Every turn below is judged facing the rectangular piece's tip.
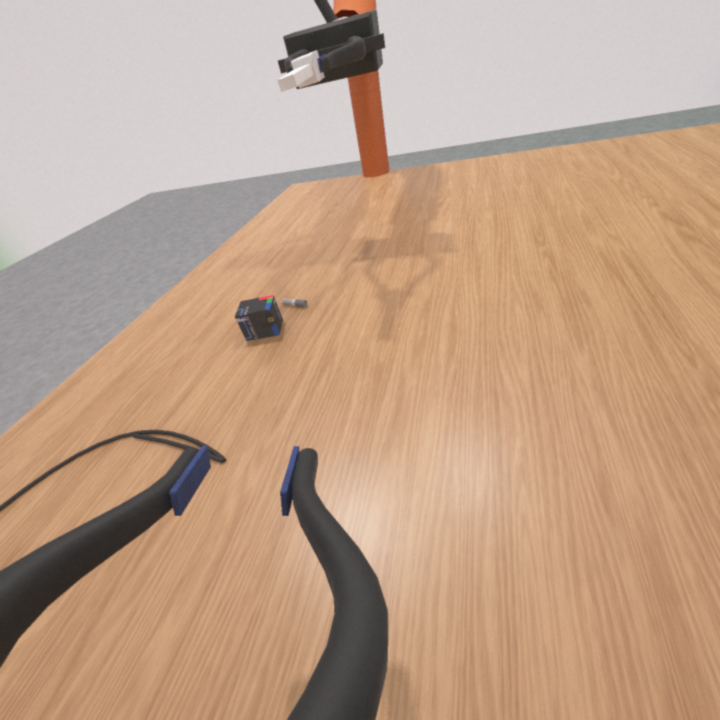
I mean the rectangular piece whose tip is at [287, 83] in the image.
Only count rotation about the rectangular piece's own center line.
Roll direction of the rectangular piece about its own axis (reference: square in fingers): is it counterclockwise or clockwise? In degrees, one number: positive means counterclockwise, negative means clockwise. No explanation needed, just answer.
4.8

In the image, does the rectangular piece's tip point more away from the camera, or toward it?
Toward
